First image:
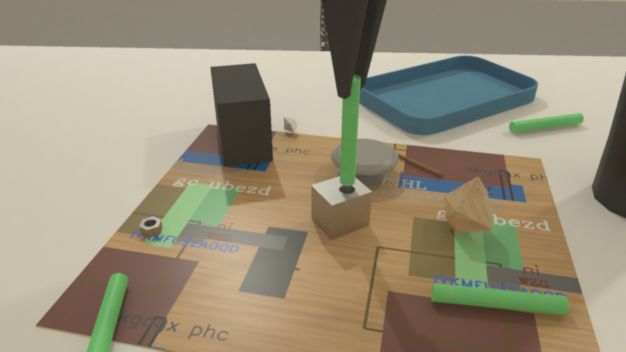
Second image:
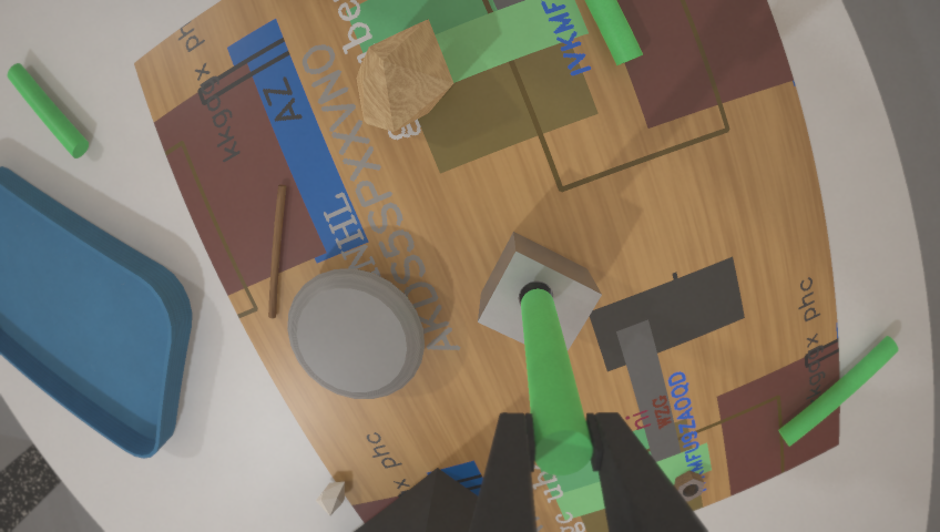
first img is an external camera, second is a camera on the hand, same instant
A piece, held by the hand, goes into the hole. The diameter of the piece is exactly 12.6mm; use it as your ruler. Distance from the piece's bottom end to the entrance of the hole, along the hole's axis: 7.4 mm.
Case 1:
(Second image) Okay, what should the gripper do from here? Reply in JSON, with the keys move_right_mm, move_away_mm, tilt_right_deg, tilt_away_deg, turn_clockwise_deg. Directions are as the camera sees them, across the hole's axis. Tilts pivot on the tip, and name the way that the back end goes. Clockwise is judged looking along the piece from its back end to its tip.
{"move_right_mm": 0.0, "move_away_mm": 0.0, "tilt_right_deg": 0, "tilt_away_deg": 0, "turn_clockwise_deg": 0}
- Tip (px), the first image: [347, 181]
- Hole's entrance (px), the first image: [347, 189]
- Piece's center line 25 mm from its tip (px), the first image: [348, 155]
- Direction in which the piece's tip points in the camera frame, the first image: [0.00, 0.84, 0.54]
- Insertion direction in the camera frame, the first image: [0.00, 0.84, 0.54]
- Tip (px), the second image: [537, 304]
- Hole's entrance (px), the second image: [536, 297]
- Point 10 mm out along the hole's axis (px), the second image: [537, 307]
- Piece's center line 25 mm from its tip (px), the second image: [542, 331]
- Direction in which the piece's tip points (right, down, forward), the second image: [0.06, -0.28, 0.96]
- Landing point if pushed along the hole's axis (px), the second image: [536, 298]
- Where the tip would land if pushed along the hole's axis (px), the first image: [347, 189]
